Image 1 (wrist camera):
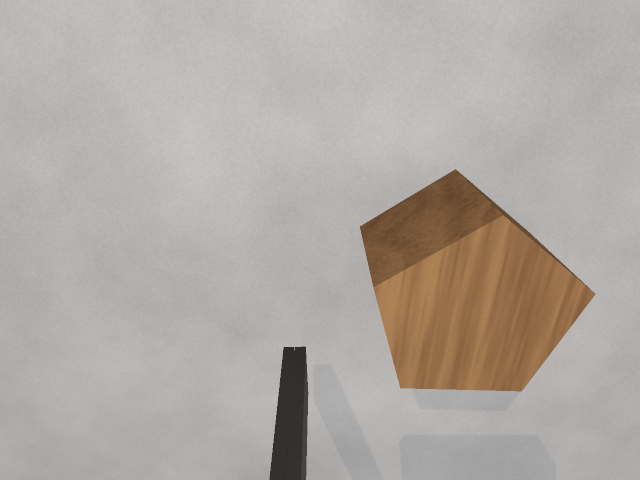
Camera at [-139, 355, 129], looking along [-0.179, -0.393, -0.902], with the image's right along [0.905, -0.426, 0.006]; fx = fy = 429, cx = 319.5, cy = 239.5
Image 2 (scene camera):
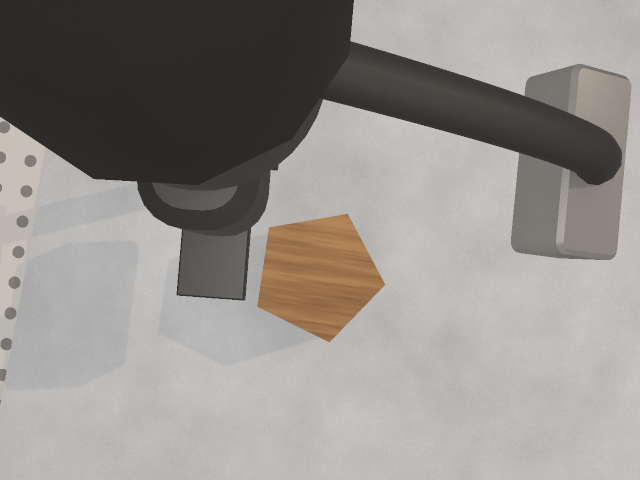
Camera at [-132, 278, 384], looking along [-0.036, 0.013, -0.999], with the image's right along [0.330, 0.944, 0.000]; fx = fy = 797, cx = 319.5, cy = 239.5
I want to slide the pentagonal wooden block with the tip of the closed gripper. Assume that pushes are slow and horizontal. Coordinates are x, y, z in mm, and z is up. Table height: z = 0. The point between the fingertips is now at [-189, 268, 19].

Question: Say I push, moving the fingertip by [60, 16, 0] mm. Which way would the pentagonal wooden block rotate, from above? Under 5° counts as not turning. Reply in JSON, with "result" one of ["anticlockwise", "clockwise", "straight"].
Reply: {"result": "clockwise"}

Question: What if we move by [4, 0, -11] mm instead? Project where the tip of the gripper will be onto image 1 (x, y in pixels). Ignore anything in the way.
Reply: [307, 343]

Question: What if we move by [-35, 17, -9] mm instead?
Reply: [186, 349]

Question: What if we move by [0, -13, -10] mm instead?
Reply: [313, 373]

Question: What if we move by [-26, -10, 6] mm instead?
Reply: [240, 426]
